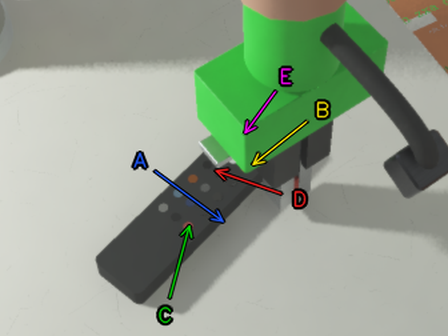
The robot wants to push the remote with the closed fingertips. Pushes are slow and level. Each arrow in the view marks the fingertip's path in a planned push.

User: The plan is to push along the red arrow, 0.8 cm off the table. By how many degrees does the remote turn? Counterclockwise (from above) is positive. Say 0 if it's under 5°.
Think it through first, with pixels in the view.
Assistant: The push goes from (281, 193) to (216, 171).
In the view, it goes mostly left.
The center of mass is at (194, 204).
The push's line passes above the center of mass.
Pushing left, above the center of mass, turns it counterclockwise.
Answer: 25
